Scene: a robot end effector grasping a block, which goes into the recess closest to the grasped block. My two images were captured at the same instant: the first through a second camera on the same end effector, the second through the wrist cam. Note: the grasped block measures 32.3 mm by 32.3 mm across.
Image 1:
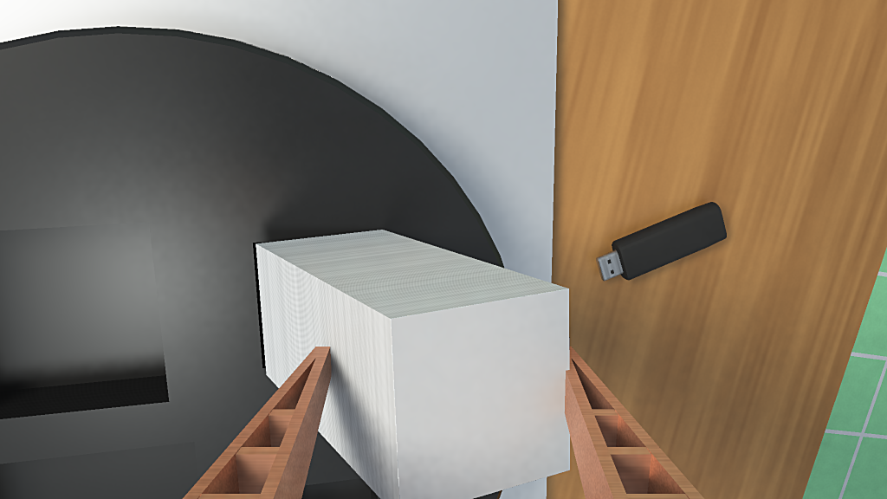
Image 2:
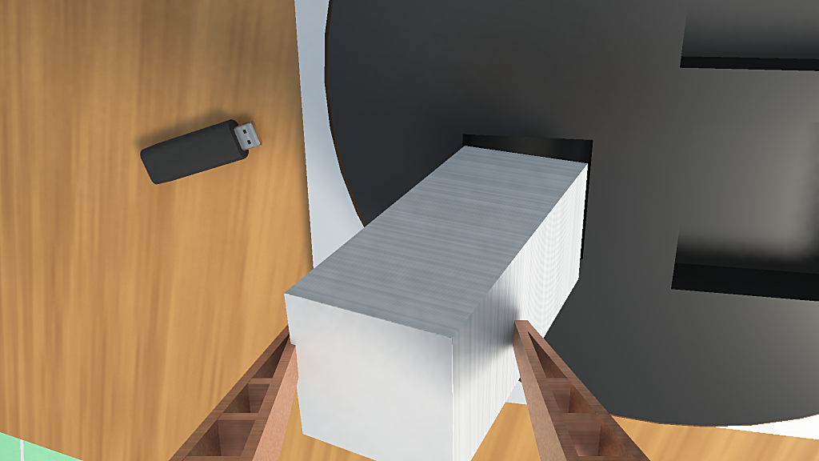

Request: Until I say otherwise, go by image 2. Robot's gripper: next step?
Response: Swing the block's rear end 14° to the right and 7° toward the viewer, pivoting on its tip. Shift the block 2 mm toward the viewer. Then guide it straight in.

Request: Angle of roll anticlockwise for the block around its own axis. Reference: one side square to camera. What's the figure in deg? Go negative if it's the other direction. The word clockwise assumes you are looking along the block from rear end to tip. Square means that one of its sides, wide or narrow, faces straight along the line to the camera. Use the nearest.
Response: 34
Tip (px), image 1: (325, 300)
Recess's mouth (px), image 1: (324, 301)
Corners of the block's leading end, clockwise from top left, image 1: (255, 243), (382, 229), (388, 351), (266, 374)
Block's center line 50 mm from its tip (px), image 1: (411, 353)
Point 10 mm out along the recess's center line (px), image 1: (327, 314)
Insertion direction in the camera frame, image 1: [-0.22, -0.25, 0.94]
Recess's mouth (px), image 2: (523, 197)
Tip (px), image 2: (521, 212)
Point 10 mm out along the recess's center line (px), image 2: (520, 211)
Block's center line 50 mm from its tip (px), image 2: (439, 308)
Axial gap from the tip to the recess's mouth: 6 mm
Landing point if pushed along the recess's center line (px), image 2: (523, 205)
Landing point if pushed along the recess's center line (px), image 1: (323, 293)
